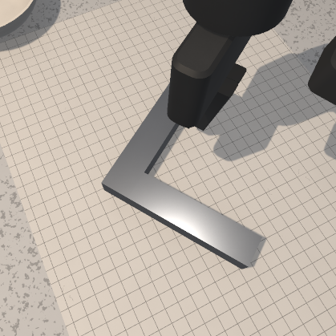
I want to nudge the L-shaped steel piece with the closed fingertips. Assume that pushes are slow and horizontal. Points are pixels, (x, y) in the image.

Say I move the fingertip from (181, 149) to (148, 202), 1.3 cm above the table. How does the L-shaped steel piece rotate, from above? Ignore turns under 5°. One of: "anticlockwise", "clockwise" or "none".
none
